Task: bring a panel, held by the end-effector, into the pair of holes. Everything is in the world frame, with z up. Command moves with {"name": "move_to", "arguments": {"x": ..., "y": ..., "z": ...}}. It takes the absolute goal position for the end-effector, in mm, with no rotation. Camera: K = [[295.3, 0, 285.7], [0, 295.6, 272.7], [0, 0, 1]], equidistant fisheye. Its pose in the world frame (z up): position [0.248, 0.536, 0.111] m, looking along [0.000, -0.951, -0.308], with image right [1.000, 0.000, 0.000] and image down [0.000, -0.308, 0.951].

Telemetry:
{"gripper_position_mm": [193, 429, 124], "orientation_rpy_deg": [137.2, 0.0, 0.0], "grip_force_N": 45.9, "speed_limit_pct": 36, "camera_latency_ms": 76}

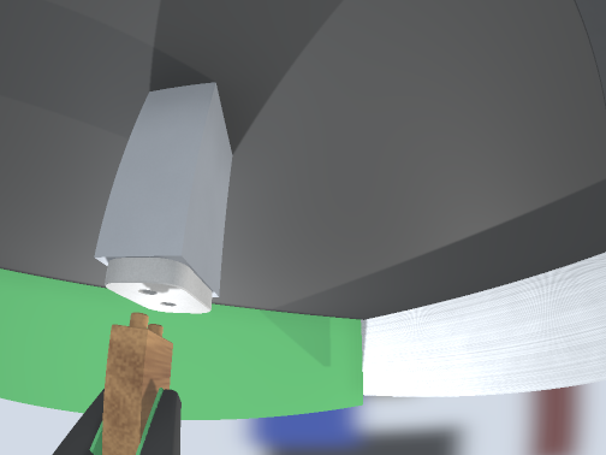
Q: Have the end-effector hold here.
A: {"name": "move_to", "arguments": {"x": 193, "y": 429, "z": 124}}
